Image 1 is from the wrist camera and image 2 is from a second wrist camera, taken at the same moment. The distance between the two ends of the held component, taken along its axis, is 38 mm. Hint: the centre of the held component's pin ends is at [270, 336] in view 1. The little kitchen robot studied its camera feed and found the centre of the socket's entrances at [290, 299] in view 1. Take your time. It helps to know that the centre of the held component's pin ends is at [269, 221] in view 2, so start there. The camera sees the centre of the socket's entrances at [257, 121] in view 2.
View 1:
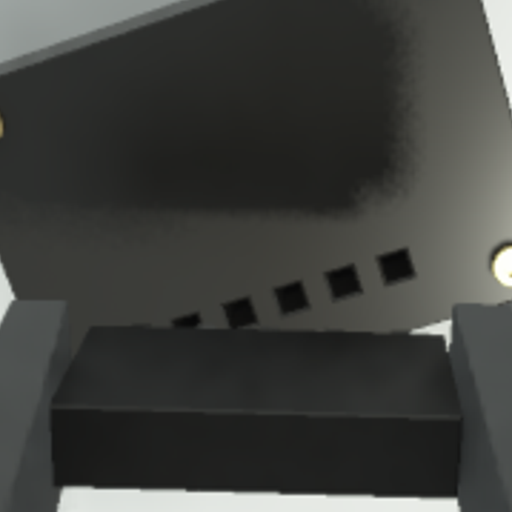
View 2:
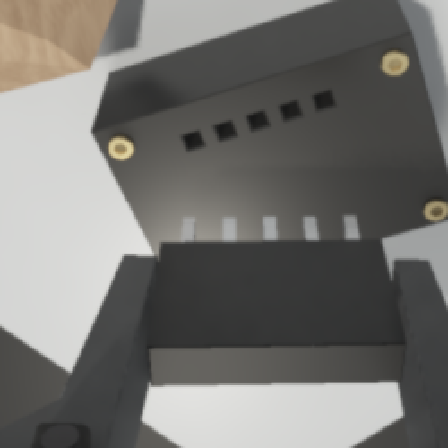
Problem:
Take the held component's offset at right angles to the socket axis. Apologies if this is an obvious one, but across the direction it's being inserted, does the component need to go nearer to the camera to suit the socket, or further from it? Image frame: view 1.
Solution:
further

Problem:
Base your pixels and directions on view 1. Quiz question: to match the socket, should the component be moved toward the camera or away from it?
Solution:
Away from it

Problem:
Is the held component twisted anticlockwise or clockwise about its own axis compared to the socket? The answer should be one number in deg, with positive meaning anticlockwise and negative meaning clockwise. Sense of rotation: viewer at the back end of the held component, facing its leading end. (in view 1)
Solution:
-19.0
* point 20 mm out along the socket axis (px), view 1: [286, 341]
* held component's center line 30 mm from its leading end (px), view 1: [258, 422]
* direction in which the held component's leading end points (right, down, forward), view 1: [0.06, -0.36, 0.93]
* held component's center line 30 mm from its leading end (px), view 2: [275, 328]
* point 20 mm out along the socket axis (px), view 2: [259, 168]
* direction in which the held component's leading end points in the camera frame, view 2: [-0.03, -0.51, 0.86]
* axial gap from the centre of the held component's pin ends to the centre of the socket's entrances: 32.4 mm
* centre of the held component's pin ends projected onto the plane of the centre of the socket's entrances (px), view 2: [265, 138]
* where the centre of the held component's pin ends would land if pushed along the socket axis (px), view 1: [280, 267]

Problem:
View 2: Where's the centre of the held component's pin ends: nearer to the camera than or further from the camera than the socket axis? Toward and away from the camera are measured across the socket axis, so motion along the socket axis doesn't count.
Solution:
further

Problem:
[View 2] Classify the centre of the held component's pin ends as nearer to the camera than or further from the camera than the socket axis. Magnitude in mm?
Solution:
further, 4.8 mm
